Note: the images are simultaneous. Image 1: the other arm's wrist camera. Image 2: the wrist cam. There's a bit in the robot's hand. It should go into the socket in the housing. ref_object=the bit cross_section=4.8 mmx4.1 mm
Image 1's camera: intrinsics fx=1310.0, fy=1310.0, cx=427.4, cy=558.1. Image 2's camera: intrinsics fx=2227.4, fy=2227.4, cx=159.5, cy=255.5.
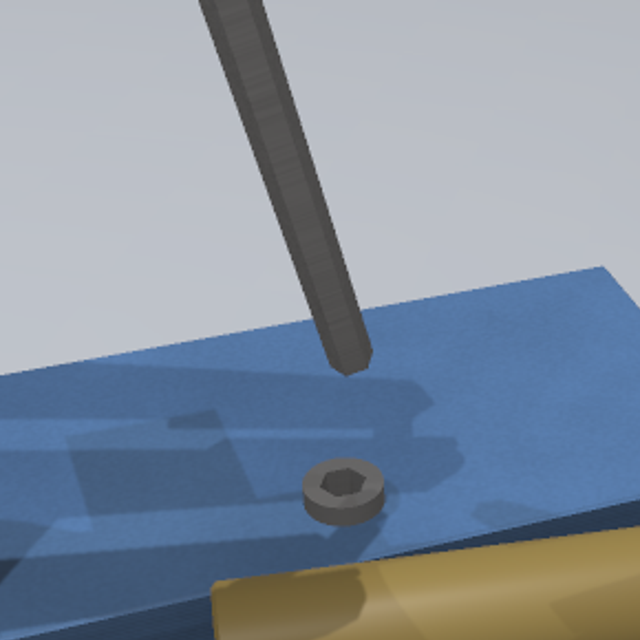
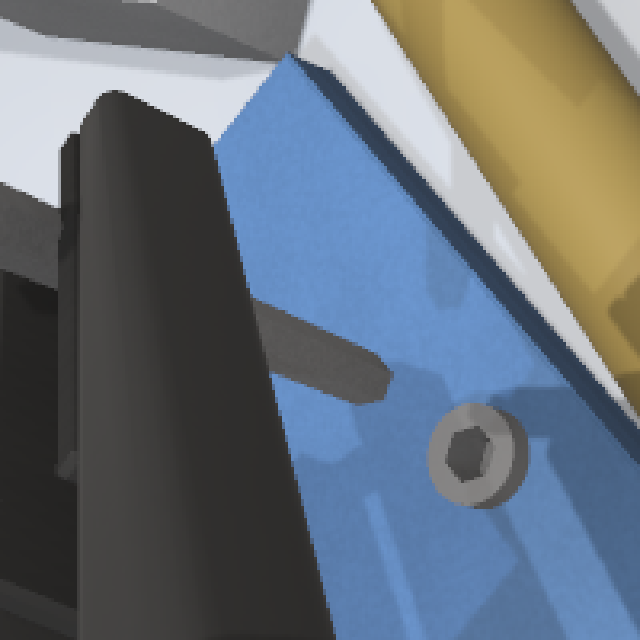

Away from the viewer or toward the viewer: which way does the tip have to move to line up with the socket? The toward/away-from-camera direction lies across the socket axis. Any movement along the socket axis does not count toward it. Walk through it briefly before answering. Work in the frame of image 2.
Image 2: tip at (368, 380), socket at (469, 453)
Image 1: tip at (352, 361), socket at (343, 482)
Let g be the gap along the axis, d the offset away from image 2's camera, and s the offset downward in image 2
s ≈ -3.9 mm
In image 2 it looks 9.9 mm out along the axis: 0.57 g + 0.82 d + 0.01 s = 9.9
In image 1 it looks 2.0 mm across the axis (right is positive): 0.73 d - 0.69 s = 2.0
Solving: g = 18.8 mm, d = -0.9 mm
So: away
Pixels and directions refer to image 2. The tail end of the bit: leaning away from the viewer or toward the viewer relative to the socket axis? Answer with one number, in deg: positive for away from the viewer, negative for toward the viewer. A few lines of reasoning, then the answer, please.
If it were straight, the bit would be seen about 38° from end-on
It's seen about 21° from end-on
Its tail end leans 38 - 21 = 17° toward the viewer, so its tip points away from the viewer
So: -17
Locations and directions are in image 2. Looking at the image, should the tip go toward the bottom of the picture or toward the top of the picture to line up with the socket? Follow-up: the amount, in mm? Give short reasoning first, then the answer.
Tip at (368, 380), socket at (469, 453)
Gap along the axis ≈ 18.7 mm
Pushed straight in, it lands at (489, 414)
Its miss has a component of 42.7 px toward the top of the picture
Scale that way ≈ 10.87 px/mm
Offset = 42.7 / 10.87 = 3.9 mm
So: 3.9 mm down
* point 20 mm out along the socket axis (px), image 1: (331, 333)
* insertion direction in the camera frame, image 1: [0.02, 0.75, 0.67]
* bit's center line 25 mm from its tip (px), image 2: (258, 333)
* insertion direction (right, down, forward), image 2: [0.66, 0.21, 0.72]
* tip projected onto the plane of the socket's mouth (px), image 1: (362, 499)
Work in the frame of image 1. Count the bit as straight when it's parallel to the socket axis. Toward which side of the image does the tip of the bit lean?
Right
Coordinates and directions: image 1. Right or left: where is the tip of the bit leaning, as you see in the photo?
right
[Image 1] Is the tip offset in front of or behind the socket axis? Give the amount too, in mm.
3.5 mm in front
